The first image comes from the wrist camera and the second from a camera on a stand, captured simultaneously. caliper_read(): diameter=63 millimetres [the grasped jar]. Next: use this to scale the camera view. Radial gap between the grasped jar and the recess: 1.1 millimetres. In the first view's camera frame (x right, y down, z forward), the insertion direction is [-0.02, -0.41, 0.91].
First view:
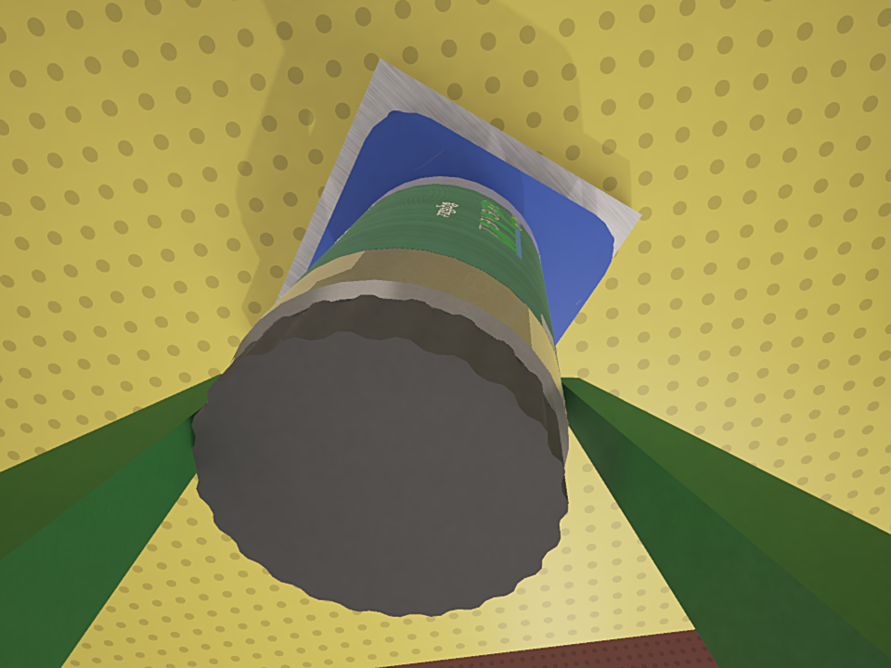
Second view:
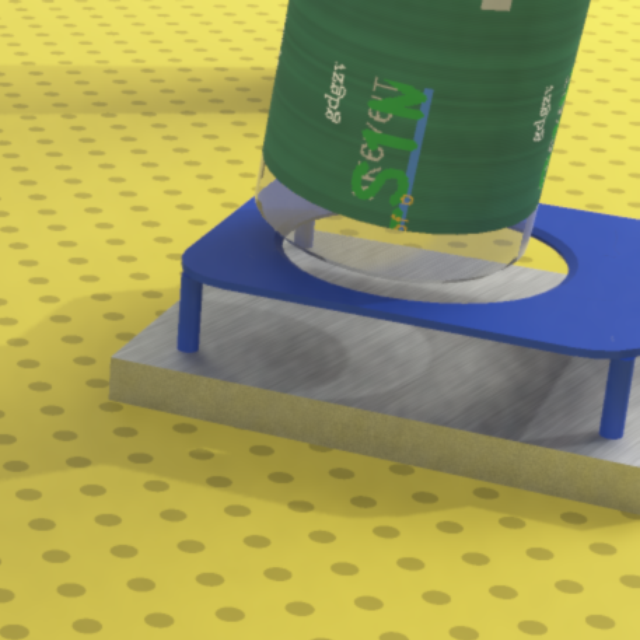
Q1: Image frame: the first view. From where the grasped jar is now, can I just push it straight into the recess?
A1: No. Swing the grasped jar's rear end 8° to the right and 4° nearer to the camera, pivoting on its leading end. Move the grasped jar 2 mm to the left and 8 mm further from the camera. Then slide it straight in.
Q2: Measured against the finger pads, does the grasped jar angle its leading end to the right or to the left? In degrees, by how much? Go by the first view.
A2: Right, 10°
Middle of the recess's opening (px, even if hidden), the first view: [439, 291]
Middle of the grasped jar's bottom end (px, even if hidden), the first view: [444, 273]
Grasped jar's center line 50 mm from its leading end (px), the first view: [420, 348]
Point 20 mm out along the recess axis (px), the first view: [439, 313]
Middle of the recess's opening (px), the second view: [424, 248]
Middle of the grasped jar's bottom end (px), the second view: [389, 222]
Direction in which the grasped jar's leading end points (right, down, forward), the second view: [-0.12, 0.85, 0.52]
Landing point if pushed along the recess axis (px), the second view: [387, 246]
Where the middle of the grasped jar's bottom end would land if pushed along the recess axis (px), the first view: [443, 268]
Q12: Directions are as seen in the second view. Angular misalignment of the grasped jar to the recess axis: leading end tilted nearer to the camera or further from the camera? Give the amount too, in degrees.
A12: Further, 6°
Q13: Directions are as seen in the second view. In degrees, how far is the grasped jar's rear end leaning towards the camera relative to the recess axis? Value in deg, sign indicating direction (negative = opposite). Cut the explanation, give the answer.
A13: 6
